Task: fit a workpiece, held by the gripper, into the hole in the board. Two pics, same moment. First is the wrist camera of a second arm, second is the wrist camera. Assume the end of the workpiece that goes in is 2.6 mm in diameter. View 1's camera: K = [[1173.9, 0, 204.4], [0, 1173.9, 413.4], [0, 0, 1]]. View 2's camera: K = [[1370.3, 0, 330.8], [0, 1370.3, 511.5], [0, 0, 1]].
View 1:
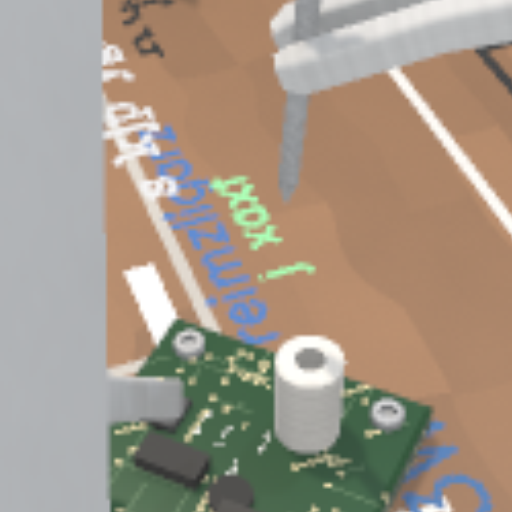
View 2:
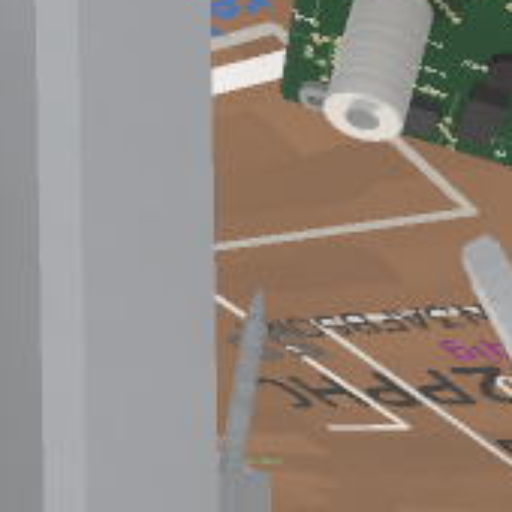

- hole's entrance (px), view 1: [310, 359]
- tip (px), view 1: [285, 202]
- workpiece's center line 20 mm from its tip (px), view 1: [298, 90]
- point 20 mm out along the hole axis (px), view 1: [314, 256]
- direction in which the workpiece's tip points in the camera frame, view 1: [-0.01, 0.49, 0.87]
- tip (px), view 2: [260, 289]
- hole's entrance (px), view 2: [362, 119]
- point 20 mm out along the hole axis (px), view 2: [319, 270]
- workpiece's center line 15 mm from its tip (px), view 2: [241, 402]
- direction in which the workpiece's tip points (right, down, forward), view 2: [0.13, -0.93, 0.35]
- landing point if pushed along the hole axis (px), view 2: [306, 132]
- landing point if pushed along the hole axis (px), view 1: [284, 315]
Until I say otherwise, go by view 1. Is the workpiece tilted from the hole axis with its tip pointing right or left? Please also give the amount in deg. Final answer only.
4° left
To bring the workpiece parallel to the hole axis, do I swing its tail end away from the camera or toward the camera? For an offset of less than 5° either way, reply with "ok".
away
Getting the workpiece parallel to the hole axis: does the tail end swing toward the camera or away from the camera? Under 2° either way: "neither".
away
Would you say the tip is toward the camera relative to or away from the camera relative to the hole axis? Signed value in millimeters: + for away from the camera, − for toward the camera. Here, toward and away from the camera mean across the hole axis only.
8.3
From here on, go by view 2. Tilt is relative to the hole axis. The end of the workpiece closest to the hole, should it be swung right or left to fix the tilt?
It should be swung right.
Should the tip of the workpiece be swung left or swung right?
It should be swung right.
